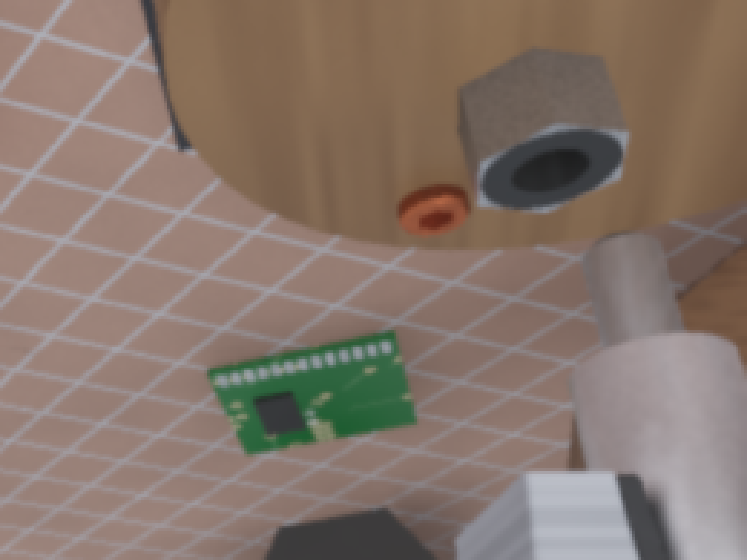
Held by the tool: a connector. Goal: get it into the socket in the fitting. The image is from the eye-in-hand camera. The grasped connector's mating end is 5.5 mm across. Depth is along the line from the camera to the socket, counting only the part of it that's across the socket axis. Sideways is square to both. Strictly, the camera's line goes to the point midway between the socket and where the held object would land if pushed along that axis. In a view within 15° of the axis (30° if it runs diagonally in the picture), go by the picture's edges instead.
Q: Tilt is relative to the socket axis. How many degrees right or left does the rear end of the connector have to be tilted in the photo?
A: 2° right.
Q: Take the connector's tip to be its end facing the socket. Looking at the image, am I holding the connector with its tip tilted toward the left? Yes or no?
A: No
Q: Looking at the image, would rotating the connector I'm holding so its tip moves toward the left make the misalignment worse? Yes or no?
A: No
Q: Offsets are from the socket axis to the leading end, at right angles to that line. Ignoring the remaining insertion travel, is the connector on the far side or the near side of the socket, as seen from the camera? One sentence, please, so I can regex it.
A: It is on the near side.
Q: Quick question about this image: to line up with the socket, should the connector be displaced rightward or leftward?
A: It should be displaced leftward.
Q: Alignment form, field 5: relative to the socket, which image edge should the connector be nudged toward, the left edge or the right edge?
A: Left edge
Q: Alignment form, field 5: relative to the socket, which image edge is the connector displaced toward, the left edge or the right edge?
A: Right edge
